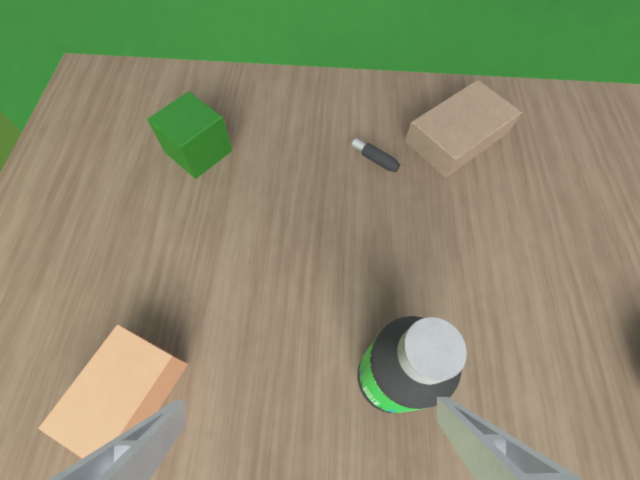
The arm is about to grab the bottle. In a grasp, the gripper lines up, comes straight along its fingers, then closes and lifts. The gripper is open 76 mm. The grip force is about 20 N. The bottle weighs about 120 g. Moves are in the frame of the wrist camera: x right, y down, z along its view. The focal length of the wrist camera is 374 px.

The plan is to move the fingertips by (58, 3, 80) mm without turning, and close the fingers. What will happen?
It's held firmly, and lifts cleanly.

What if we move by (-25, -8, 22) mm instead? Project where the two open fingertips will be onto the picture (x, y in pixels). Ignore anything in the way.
(138, 361) and (350, 359)
